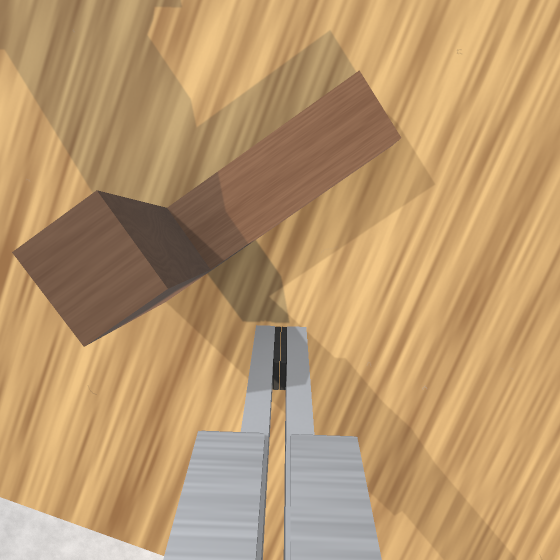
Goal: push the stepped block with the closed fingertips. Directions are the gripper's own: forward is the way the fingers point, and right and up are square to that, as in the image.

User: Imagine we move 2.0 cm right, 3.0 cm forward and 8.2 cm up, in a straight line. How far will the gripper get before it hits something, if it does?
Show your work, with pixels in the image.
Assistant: Path of the gripper's tip: (280, 339) to (341, 115)
Height above the table: 0.9 cm to 0.9 cm
After 4.5 cm, a finger hits the stepped block at (285, 218).
Answer: About 4.5 cm

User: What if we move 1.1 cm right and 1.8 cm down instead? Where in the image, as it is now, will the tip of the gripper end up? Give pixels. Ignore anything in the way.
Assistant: (305, 375)

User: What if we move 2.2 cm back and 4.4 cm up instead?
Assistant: (283, 261)

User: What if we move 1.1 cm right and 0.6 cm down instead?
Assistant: (306, 353)

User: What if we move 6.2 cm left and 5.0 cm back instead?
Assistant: (57, 437)

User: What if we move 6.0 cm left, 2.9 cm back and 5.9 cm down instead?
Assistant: (129, 494)

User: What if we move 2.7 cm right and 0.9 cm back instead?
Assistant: (350, 355)

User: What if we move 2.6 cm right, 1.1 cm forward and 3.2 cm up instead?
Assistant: (348, 258)
